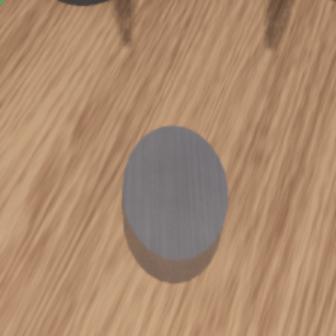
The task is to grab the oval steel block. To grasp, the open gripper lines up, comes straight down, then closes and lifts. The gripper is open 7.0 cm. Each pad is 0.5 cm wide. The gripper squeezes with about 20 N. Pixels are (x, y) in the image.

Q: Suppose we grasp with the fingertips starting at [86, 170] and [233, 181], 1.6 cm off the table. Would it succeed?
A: Yes
